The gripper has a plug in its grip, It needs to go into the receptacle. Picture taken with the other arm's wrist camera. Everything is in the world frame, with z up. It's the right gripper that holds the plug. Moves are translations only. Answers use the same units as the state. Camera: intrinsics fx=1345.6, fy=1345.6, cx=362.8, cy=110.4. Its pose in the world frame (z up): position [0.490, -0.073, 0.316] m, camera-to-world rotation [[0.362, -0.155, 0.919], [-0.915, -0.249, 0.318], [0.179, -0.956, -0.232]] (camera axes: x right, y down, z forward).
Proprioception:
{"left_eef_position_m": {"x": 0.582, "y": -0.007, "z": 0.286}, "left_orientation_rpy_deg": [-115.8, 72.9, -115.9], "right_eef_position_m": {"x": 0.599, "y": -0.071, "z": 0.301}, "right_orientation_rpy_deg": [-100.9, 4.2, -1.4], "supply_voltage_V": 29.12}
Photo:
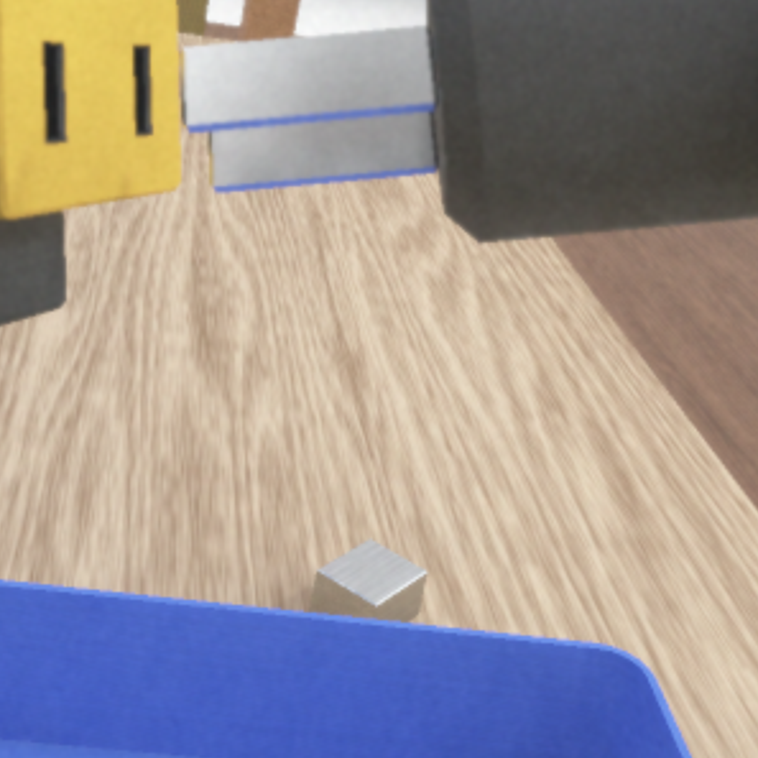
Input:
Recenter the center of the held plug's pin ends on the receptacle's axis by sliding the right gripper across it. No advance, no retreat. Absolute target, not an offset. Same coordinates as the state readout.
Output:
{"x": 0.599, "y": -0.070, "z": 0.304}

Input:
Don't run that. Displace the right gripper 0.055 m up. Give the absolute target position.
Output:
{"x": 0.599, "y": -0.071, "z": 0.356}
